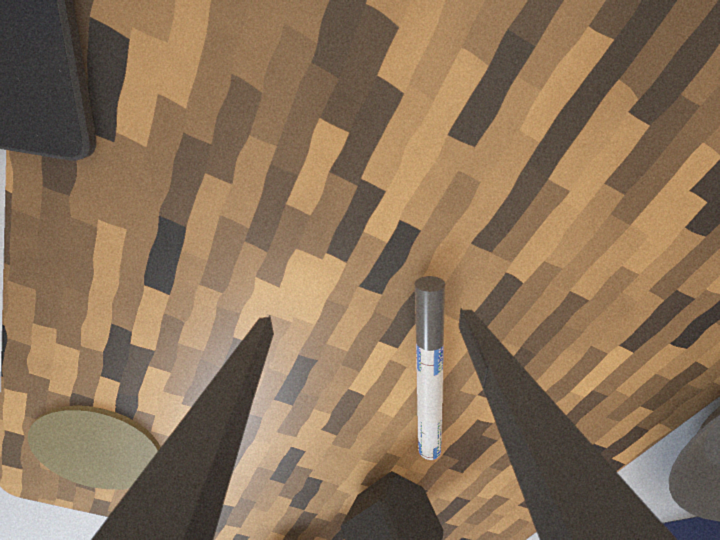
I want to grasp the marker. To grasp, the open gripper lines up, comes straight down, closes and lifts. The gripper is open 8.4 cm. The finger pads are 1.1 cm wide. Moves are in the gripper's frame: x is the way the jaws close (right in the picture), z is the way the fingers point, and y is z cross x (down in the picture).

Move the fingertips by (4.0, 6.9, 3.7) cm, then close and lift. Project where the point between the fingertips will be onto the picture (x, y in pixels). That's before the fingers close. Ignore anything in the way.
(431, 371)

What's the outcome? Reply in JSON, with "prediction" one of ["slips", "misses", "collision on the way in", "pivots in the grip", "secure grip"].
{"prediction": "secure grip"}

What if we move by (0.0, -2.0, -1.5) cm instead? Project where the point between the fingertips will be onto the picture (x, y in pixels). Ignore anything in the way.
(364, 303)

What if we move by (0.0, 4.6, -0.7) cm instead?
(368, 404)

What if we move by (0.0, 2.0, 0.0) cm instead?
(366, 354)
